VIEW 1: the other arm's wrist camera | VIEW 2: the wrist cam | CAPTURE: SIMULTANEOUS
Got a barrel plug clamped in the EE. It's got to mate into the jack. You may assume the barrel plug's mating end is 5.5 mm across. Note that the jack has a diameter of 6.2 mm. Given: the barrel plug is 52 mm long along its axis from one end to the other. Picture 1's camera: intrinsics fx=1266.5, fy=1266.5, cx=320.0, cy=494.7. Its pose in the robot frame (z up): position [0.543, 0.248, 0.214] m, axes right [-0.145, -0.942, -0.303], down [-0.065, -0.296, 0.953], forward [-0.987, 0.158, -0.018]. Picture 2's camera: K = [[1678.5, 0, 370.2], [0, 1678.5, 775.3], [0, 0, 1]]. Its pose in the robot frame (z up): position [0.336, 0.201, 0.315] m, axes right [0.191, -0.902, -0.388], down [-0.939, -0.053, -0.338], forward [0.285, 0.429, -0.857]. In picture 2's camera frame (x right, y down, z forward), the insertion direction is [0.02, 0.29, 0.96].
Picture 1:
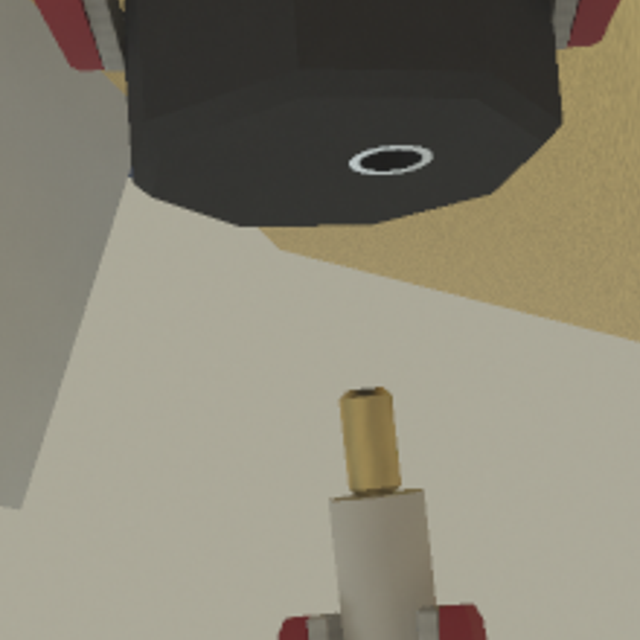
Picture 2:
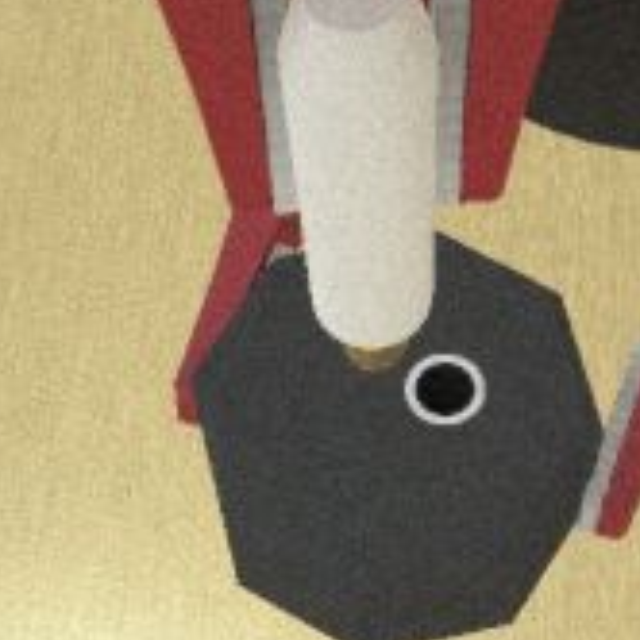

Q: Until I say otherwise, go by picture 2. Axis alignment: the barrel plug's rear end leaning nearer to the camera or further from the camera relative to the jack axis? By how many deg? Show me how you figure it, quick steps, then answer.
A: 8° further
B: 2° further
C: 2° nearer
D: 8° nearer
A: If it were straight, the barrel plug would be seen about 31° from end-on
It's seen about 23° from end-on
Its rear end leans 31 - 23 = 8° nearer to the camera, so its tip points further from the camera
So: D

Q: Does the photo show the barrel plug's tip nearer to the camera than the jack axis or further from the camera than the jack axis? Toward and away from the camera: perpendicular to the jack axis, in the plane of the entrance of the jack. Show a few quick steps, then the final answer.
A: Picture 2: tip at [375, 345], jack at [445, 389]
Picture 1: tip at [364, 389], jack at [390, 159]
Let g be the gap along the axis, d the offset away from picture 2's camera, and s the offset to the right in picture 2
s ≈ -6.6 mm
In picture 2 it looks 3.5 mm out along the axis: 0.5 g + 0.87 d + 0.03 s = 3.5
In picture 1 it looks 22.5 mm out along the axis: 0.95 g - 0.31 d - 0.08 s = 22.5
Solving: g = 20.6 mm, d = -7.6 mm
So: Nearer

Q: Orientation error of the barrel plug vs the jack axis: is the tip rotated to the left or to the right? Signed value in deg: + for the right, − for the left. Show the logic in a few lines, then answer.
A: Tip at [375, 345]
30 mm back along its center line: [364, 173]
If it were straight, that would be at [369, 121]
The difference has a component of 3.6 px to the left
At about 13.97 px/mm, that's 3.6 / 13.97 = 0.3 mm
Its rear end leans asin(0.3 / 30) = 1° that way, so its tip points to the right
So: 1

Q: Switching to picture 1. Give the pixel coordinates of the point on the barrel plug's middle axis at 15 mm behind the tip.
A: [380, 533]

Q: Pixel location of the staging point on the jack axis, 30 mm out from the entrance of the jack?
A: [416, 466]

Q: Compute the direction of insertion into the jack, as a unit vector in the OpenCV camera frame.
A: [-0.08, -0.99, 0.08]

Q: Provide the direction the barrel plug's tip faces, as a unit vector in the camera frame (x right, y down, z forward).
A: [-0.11, -0.99, -0.06]

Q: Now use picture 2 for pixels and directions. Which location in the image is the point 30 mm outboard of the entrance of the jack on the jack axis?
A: [453, 208]

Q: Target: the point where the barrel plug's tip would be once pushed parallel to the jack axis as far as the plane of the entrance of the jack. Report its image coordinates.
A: [378, 456]

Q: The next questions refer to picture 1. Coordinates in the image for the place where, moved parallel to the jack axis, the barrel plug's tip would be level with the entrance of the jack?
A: [348, 193]

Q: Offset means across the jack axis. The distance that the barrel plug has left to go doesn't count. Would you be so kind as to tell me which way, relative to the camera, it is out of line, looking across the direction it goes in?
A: Away from the camera

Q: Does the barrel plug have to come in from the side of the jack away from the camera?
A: Yes

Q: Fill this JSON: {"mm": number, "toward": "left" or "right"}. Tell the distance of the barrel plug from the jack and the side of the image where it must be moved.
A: {"mm": 4.5, "toward": "right"}

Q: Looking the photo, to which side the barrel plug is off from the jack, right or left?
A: Left

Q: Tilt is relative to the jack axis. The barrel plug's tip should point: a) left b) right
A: b
